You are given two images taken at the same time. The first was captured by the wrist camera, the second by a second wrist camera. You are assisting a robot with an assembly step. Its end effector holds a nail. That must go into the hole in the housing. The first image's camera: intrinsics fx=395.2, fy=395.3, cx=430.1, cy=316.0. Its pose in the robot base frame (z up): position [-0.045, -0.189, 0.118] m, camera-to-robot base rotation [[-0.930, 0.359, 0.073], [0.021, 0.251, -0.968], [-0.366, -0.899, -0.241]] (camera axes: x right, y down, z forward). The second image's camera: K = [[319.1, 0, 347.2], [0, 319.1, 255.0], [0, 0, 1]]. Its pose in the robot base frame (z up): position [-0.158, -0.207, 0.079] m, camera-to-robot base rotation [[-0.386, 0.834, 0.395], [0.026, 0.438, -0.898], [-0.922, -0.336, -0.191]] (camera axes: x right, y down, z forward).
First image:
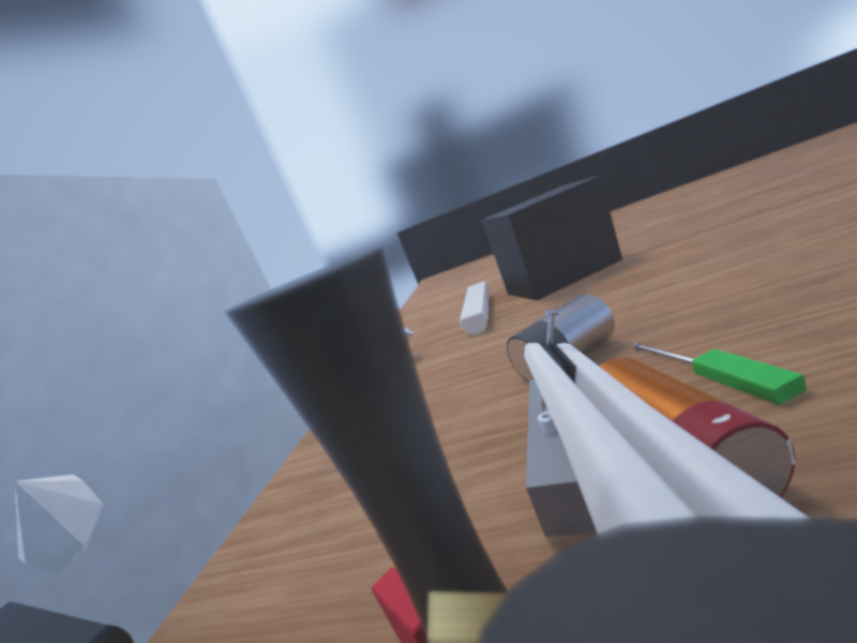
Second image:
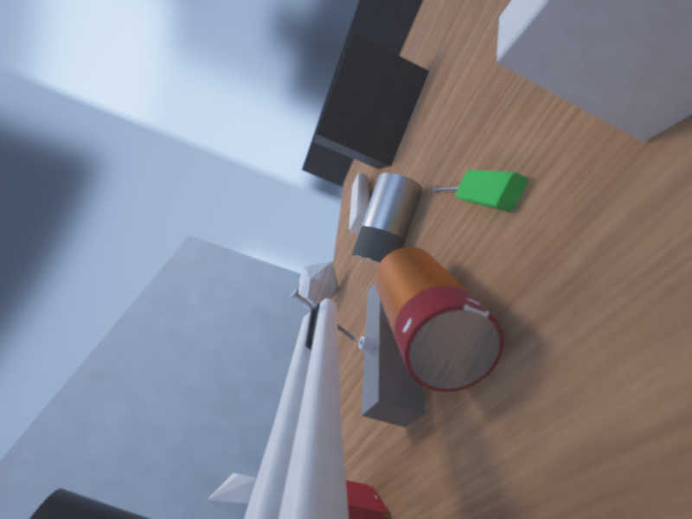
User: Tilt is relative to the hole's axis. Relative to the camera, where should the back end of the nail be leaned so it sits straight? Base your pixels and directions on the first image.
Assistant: Toward the camera

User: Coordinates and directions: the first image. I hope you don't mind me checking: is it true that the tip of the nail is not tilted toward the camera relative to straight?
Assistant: No

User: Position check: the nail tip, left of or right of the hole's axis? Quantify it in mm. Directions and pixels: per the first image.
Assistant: 0 mm

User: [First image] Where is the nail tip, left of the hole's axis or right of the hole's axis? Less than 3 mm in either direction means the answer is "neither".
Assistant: neither

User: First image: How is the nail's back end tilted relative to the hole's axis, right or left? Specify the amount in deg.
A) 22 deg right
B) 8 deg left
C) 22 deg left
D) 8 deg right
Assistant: A

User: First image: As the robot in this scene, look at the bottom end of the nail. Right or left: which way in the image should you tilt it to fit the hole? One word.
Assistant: right
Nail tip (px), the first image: [543, 412]
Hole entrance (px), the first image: [545, 416]
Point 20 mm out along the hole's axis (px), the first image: [530, 372]
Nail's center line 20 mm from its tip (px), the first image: [547, 365]
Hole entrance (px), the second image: [361, 342]
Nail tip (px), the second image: [357, 341]
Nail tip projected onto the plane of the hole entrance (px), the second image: [360, 342]
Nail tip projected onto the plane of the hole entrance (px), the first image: [544, 416]
